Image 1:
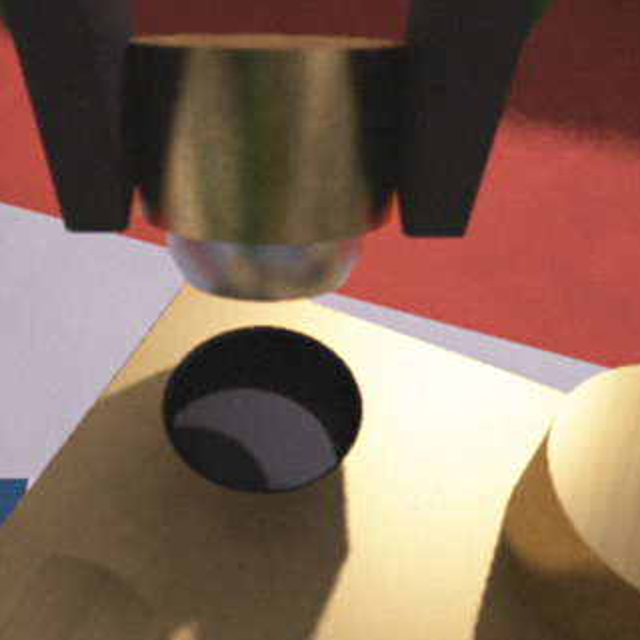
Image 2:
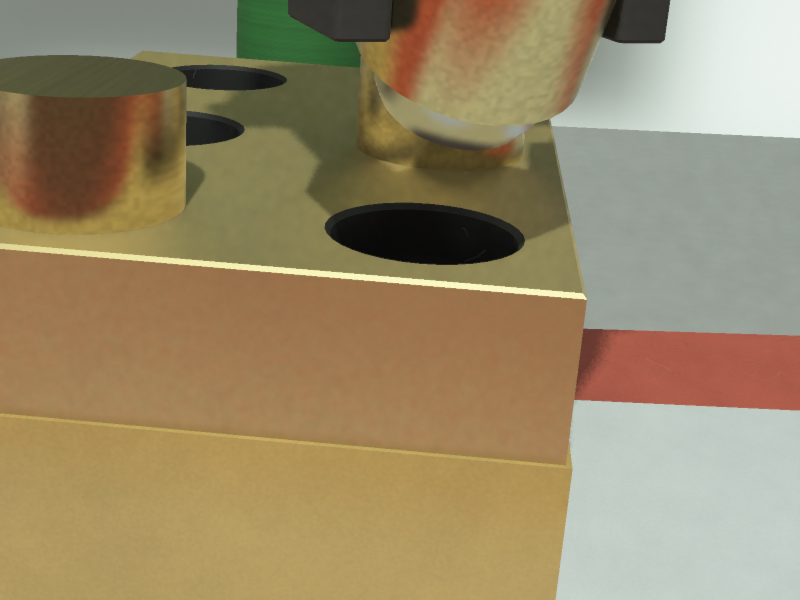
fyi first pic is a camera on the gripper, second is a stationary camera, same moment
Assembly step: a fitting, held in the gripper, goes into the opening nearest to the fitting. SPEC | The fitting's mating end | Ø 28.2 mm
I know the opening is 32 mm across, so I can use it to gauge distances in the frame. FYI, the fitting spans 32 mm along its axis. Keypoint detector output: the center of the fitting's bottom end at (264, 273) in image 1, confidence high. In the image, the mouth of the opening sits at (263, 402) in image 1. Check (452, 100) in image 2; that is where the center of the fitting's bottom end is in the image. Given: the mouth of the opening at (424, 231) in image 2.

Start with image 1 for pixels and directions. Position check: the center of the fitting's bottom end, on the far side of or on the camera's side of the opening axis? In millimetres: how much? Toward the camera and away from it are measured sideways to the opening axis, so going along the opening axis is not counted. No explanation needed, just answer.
7 mm to the far side
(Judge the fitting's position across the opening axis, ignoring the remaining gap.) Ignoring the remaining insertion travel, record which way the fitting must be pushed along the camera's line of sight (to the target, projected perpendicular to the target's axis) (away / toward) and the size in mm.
Toward, 7 mm
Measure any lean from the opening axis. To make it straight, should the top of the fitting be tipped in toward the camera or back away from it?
It should be tipped 27 degrees in toward the camera.
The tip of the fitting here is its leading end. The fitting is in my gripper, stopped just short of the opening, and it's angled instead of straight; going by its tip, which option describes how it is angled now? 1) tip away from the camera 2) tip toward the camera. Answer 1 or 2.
2
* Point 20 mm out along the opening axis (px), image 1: (264, 326)
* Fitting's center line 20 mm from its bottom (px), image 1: (266, 133)
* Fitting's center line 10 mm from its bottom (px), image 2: (469, 48)
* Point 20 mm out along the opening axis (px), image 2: (433, 115)
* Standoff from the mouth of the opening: 24 mm
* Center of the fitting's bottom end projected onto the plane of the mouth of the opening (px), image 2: (441, 244)
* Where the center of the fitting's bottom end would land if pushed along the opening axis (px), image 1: (263, 369)
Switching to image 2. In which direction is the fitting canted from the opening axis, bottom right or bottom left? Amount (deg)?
11° left
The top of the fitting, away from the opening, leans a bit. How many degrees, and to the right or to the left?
11° to the right
